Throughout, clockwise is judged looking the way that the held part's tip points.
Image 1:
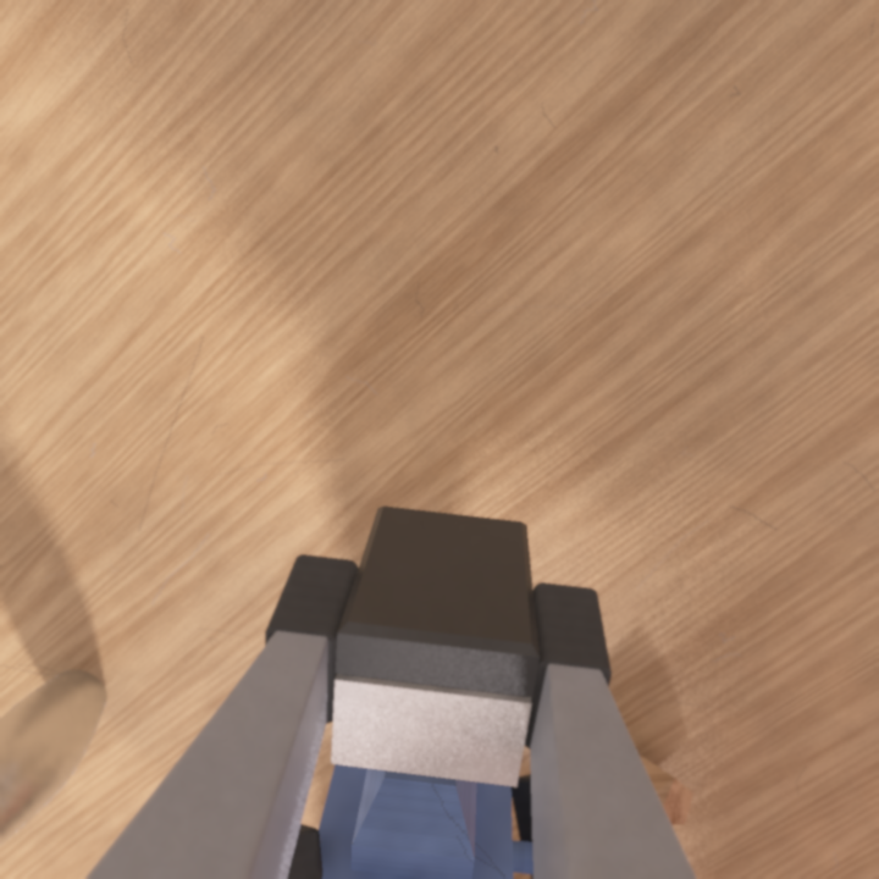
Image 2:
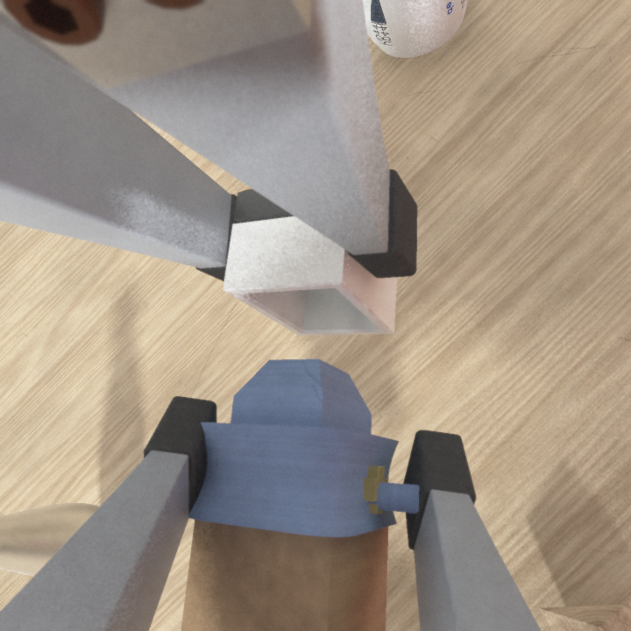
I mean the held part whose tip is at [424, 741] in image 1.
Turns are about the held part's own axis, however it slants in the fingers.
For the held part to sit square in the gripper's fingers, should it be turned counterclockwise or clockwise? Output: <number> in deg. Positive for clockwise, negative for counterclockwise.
25
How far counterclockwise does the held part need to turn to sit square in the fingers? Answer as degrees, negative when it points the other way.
-25
